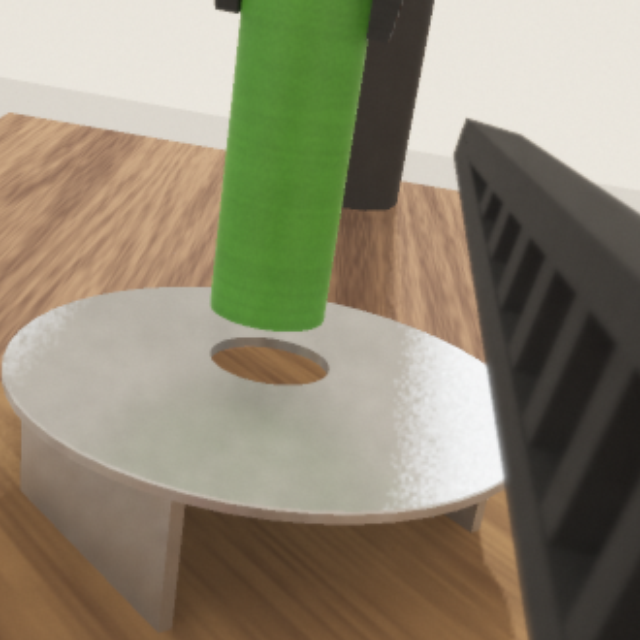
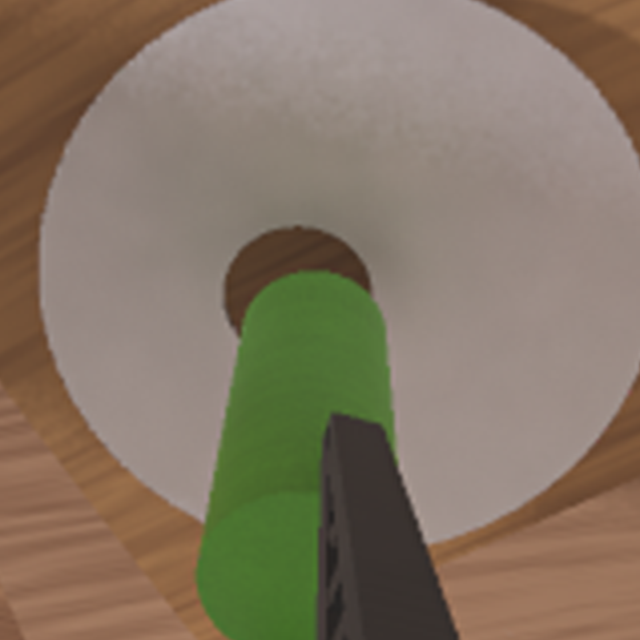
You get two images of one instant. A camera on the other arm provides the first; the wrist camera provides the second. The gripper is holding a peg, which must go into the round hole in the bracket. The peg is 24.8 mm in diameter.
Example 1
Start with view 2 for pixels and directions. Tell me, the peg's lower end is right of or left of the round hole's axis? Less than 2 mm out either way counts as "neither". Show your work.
Tip at (314, 338), round hole at (297, 297)
Gap along the axis ≈ 12.7 mm
Pushed straight in, it lands at (314, 310)
Its miss has a component of 17.7 px right
Scale that way ≈ 5.57 px/mm
Offset = 17.7 / 5.57 = 3.2 mm
So: right

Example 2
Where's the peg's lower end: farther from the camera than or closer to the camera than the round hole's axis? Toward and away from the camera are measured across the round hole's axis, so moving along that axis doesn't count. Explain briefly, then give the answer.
View 2: tip at (314, 338), round hole at (297, 297)
View 1: tip at (267, 310), round hole at (270, 360)
Let g be the gap along the axis, d the offset away from view 2's camera, and s the offset to the right in view 2
s ≈ 3.2 mm
In view 2 it looks 6.9 mm out along the axis: 0.37 g + 0.93 d - 0.02 s = 6.9
In view 1 it looks 10.4 mm out along the axis: 0.93 g - 0.05 d - 0.37 s = 10.4
Solving: g = 12.6 mm, d = 2.5 mm
So: farther

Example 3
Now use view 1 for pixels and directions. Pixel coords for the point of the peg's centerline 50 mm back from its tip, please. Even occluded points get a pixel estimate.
(299, 68)

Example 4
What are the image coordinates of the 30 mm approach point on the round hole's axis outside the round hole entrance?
(288, 229)

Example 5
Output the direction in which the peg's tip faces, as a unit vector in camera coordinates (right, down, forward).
[-0.17, 0.88, 0.45]

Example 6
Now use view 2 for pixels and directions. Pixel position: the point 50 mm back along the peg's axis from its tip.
(306, 492)

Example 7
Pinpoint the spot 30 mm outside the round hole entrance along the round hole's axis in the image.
(293, 367)

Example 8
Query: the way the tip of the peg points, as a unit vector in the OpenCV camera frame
[0.02, -0.56, 0.83]

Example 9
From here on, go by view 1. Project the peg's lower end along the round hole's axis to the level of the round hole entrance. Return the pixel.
(260, 364)
